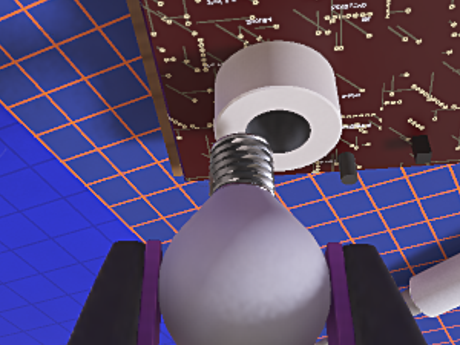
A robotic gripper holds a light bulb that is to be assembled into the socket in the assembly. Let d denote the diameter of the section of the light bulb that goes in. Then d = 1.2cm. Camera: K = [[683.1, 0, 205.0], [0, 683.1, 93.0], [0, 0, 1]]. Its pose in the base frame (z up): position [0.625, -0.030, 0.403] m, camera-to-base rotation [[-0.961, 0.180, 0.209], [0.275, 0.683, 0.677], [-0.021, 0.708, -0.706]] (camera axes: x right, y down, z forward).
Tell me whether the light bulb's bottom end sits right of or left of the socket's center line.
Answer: Left
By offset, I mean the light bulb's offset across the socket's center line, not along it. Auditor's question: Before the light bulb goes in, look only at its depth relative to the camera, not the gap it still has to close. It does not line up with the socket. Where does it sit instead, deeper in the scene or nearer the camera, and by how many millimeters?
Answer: Nearer the camera, 2.8 mm
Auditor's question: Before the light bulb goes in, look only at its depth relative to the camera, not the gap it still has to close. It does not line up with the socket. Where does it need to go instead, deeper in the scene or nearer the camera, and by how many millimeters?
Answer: Deeper in the scene, 2.8 mm
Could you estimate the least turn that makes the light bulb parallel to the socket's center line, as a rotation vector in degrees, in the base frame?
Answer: [1, 0, 0]
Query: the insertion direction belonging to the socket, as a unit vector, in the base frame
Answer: [0.00, 0.00, -1.00]
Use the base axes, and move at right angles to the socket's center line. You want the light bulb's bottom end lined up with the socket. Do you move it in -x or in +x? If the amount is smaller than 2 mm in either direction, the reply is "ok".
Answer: -x
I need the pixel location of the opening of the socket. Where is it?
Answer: (277, 132)
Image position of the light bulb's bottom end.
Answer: (241, 151)
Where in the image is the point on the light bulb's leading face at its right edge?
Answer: (271, 150)
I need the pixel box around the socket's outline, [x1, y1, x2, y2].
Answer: [245, 109, 310, 153]
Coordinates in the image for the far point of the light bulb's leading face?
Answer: (242, 170)
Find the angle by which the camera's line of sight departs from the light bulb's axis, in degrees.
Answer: 51°
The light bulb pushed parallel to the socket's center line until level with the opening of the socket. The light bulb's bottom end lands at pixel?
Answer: (240, 124)
